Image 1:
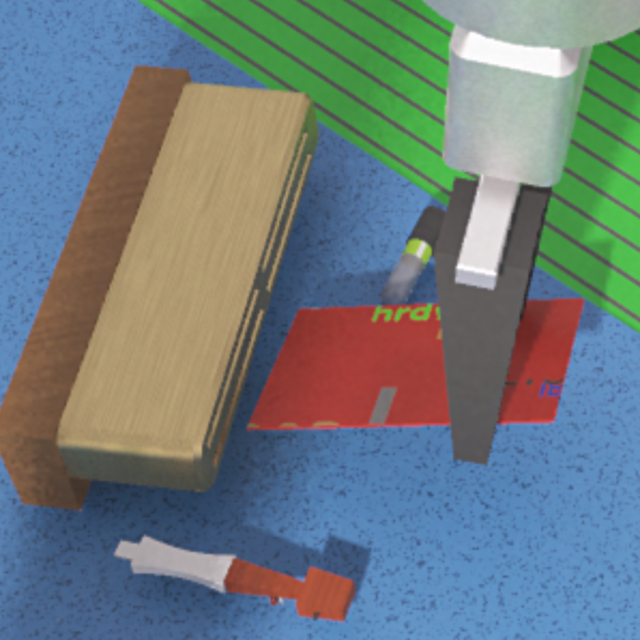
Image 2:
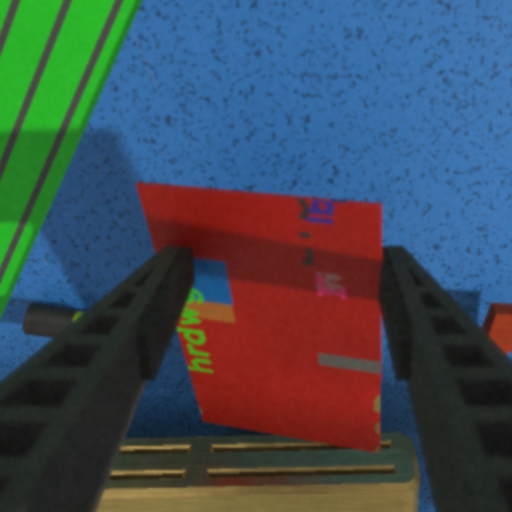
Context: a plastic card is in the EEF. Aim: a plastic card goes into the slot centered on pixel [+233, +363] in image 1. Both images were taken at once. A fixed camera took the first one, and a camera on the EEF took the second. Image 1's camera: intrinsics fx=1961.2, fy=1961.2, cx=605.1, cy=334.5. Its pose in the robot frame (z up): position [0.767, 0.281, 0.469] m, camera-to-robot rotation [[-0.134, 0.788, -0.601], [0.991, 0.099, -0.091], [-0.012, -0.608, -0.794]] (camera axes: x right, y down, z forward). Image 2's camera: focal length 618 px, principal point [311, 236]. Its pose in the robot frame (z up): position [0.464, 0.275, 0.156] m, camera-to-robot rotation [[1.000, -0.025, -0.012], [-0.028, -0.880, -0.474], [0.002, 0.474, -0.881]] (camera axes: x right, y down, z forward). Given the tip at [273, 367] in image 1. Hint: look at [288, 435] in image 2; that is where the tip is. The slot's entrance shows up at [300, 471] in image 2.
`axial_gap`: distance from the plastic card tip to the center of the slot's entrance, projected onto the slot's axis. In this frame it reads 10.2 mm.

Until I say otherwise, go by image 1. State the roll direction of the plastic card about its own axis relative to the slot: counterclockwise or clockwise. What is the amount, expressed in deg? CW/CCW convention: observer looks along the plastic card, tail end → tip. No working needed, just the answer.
clockwise, 15°
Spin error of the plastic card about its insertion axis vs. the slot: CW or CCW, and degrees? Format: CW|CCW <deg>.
CW 15
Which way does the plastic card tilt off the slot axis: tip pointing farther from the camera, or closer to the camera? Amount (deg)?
farther, 7°
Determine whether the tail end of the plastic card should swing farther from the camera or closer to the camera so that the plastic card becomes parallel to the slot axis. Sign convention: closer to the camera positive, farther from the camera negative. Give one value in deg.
-7
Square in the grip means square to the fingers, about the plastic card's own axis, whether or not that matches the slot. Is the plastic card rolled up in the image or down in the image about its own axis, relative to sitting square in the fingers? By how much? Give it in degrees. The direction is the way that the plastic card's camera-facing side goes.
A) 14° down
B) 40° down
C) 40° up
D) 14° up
D
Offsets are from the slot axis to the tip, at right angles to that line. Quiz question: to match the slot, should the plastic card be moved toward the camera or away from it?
Toward it
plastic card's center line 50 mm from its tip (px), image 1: [443, 361]
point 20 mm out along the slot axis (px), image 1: [303, 371]
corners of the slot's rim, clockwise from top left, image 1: [256, 288], [257, 291], [209, 443], [208, 440]
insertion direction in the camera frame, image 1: [-0.99, -0.10, 0.09]
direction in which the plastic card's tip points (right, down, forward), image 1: [-0.98, 0.03, 0.20]
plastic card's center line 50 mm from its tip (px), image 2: [271, 315]
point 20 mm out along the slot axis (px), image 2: [298, 421]
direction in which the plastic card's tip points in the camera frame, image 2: [0.06, 0.79, 0.61]
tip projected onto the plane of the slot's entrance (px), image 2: [290, 460]
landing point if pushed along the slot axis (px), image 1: [238, 363]
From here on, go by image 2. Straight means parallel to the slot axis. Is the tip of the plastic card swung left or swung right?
It's swung right.
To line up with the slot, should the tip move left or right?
right
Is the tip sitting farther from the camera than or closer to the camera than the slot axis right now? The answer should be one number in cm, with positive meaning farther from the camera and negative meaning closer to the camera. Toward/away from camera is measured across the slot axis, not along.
0.44
